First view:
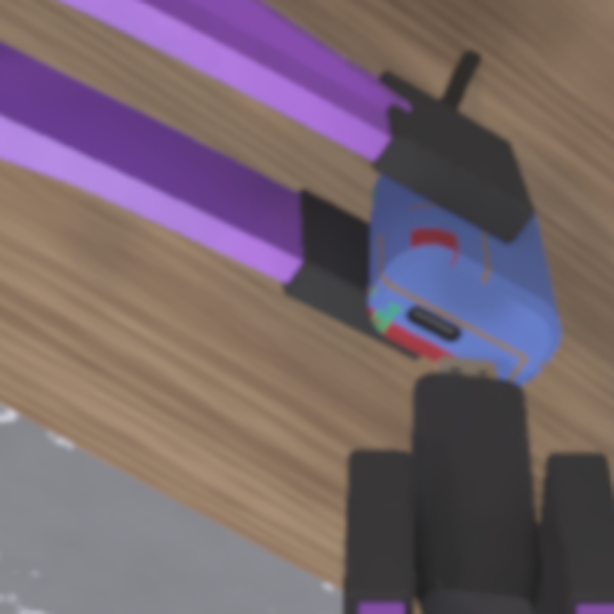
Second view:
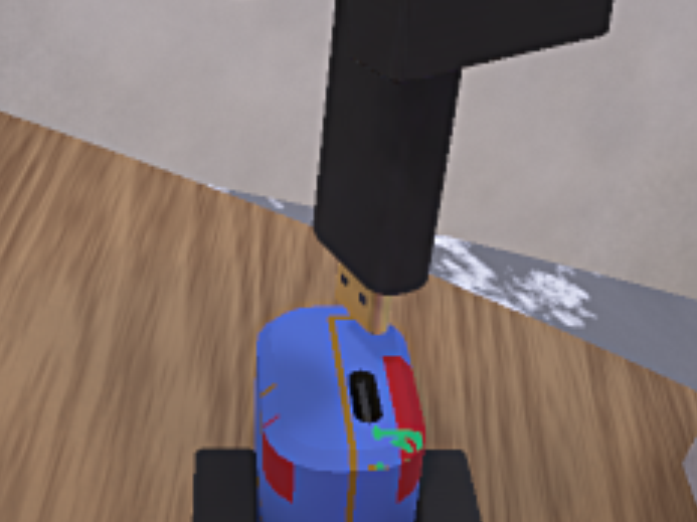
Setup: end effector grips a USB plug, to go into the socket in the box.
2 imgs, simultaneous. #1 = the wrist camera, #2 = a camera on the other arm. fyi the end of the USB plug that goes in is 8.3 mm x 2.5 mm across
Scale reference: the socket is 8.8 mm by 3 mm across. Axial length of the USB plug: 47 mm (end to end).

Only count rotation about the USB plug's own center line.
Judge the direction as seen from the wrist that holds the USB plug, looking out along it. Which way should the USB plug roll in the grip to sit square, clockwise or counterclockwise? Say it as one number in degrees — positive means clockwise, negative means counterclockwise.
-6.2

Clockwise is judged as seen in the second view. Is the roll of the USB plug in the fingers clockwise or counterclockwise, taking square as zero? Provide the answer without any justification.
clockwise

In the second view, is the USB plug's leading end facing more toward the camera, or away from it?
away

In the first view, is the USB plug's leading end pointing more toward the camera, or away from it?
away
